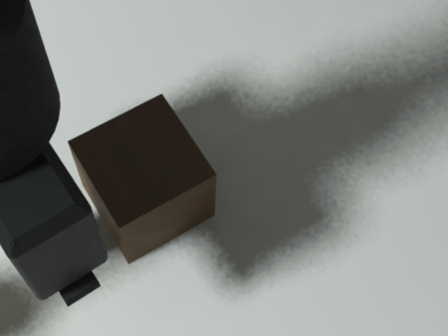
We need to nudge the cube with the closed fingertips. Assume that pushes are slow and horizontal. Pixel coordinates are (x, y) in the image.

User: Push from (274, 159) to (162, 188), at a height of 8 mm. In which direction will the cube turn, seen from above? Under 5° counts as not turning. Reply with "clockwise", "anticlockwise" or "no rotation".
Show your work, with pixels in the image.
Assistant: In the image, it goes mostly left.
The center of mass is at (145, 180). Projected to the push's height, it's at (147, 194).
The push's line passes through the center of mass.
Pushing left, through the center of mass, slides it with almost no turn.
Answer: no rotation
